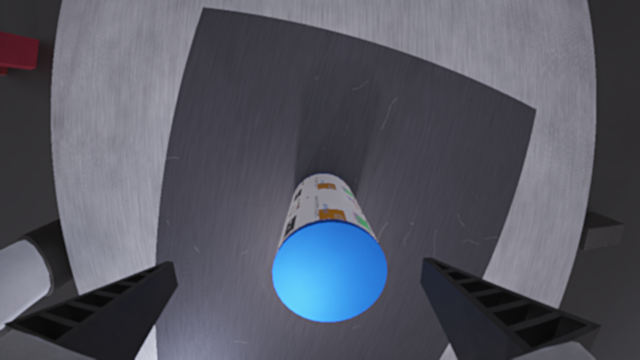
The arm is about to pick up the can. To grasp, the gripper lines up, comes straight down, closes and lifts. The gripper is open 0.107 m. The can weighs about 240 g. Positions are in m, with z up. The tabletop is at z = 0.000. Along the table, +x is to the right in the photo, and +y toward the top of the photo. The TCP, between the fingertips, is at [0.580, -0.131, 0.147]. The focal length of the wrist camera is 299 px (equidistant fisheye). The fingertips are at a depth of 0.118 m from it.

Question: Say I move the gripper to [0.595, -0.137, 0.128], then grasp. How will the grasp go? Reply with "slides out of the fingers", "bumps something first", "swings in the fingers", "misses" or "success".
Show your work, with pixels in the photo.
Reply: Open fingertips: [219, 268] and [434, 261]
Their height above the table: 0.128 m
Way in: clear.
The fingers overlap it by 0.006 m from their tips.
Width at the pads: 0.052 m
Once gripped, the pads press on it head-on.
Weight: about 240 g
Center of mass: [325, 228], 0.001 m horizontally from the middle of where it's gripped
The pads can hold that.
Answer: success

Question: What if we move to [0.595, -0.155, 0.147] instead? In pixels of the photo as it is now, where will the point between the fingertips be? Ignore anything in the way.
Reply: [329, 323]

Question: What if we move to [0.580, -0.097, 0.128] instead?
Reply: [295, 186]

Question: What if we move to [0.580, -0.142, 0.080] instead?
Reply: [302, 241]

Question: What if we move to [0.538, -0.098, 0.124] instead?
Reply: [208, 187]
